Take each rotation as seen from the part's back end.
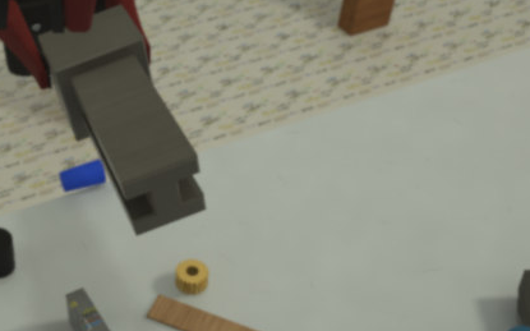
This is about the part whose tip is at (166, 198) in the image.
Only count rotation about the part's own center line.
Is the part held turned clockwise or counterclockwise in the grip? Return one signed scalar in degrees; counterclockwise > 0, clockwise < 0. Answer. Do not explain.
-10
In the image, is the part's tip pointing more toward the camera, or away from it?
toward
